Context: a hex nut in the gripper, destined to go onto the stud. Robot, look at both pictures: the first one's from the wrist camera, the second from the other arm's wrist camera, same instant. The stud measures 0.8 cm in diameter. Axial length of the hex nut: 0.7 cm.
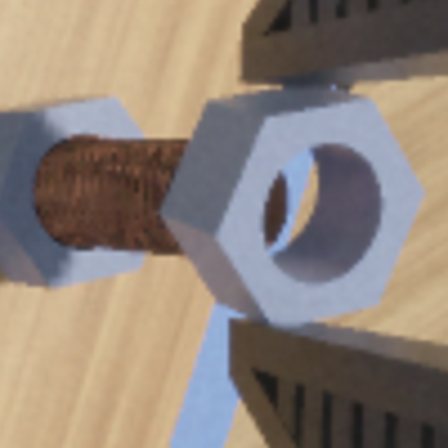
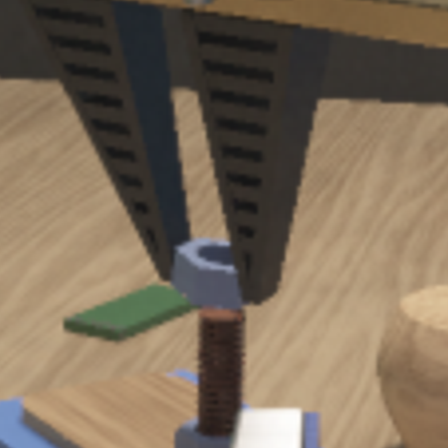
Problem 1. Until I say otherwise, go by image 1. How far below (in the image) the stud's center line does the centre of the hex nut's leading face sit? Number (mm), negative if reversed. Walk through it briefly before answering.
Leading end at (260, 191), stud at (241, 201)
Gap along the axis ≈ 3.1 mm
Pushed straight on, it lands at (233, 189)
Its miss has a component of 11.9 px toward the top of the picture
Scale that way ≈ 15.85 px/mm
Offset = 11.9 / 15.85 = 0.8 mm
Answer: -0.8
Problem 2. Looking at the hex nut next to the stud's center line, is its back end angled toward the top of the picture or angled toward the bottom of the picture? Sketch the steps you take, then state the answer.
Leading end at (260, 191)
10 mm back along its center line: (355, 225)
If it were straight, that would be at (357, 196)
The difference has a component of 29.7 px toward the bottom of the picture
At about 17.42 px/mm, that's 29.7 / 17.42 = 1.7 mm
Its back end leans asin(1.7 / 10) = 10° that way, so its leading end points toward the top of the picture
Answer: Down
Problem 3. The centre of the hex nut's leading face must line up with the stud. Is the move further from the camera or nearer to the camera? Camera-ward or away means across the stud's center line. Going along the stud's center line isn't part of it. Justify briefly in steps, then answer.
Image 1: leading end at (260, 191), stud at (241, 201)
Image 2: leading end at (215, 293), stud at (221, 311)
Let g be the gap along the axis, d the offset away from image 1's camera, and s the offset downward in image 1
s ≈ -0.7 mm
In image 1 it looks 1.1 mm out along the axis: 0.55 g + 0.83 d = 1.1
In image 2 it looks 2.9 mm out along the axis: 0.96 g + 0.21 d - 0.2 s = 2.9
Solving: g = 3.0 mm, d = -0.7 mm
Answer: Further
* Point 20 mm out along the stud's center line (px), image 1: (443, 214)
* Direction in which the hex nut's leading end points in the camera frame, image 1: [-0.45, -0.18, 0.87]
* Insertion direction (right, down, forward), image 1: [-0.47, -0.01, 0.88]
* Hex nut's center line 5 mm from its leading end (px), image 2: (220, 265)
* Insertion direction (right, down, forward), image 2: [-0.03, 0.95, 0.30]
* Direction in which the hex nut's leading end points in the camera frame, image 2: [-0.16, 0.90, 0.40]
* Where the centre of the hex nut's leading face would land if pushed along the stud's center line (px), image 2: (215, 311)
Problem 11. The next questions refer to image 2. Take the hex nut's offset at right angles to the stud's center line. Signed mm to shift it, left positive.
-1.0 mm
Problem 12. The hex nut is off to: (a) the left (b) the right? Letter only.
a
